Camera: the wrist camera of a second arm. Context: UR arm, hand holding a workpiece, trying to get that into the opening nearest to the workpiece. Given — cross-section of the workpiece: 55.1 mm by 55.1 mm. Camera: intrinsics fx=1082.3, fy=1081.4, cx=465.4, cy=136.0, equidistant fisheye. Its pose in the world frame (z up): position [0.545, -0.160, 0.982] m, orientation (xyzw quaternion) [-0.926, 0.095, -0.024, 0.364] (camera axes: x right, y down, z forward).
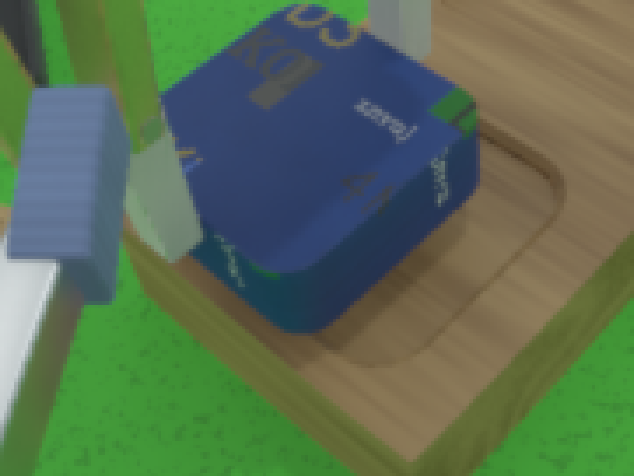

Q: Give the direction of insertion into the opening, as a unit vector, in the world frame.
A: [0.00, 0.00, -1.00]
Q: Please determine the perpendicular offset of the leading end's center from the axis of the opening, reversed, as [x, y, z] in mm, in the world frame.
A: [13.3, 0.7, 0.0]
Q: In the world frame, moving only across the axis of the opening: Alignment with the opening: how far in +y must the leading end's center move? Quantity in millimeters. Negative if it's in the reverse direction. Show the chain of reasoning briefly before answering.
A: Move right ≈ 13.3 mm, along [1.00, 0.01, 0.00]
Move away from the camera ≈ 0.5 mm, along [-0.01, 1.00, 0.00]
y: 13.3 × 0.01 + 0.5 × 1.0 = 0.6 mm
Final answer: 0.6
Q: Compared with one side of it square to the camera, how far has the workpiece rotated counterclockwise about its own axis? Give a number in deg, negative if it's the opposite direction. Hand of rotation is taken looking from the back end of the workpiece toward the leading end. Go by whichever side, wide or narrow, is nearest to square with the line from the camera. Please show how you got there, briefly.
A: Across its leading end, its midline runs from (210, 270) to (397, 115)
Square to the camera, that would run from (181, 218) to (434, 160)
So it's rolled about 34° counterclockwise
Final answer: 34
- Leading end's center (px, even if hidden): (307, 189)
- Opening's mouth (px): (374, 200)
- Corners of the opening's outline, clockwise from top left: (173, 214), (370, 60), (578, 184), (381, 378)
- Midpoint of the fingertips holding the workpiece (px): (293, 138)
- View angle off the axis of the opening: 40°
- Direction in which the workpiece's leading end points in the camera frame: [0.04, 0.68, 0.74]
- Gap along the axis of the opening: 7.7 mm
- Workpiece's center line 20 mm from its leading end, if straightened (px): (294, 122)
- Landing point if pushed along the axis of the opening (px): (312, 213)
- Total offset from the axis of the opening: 13.3 mm
